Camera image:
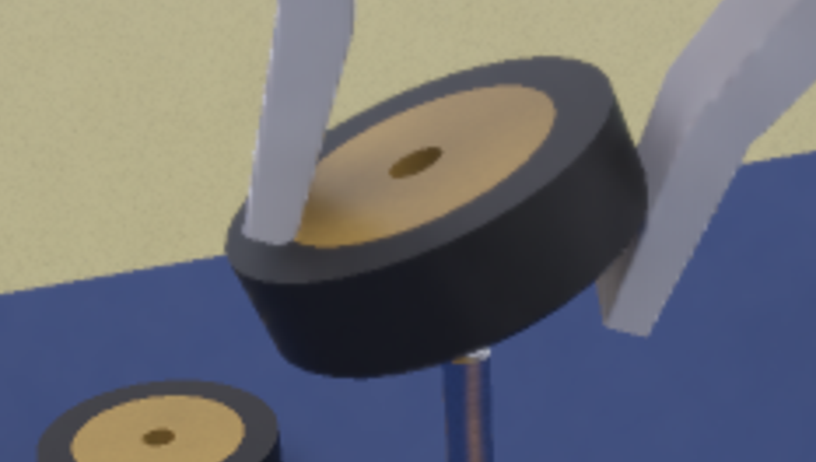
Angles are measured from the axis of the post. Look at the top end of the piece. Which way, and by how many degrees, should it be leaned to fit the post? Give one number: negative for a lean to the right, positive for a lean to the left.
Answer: -20.5°

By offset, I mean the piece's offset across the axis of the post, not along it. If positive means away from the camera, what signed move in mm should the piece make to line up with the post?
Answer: +3.9 mm
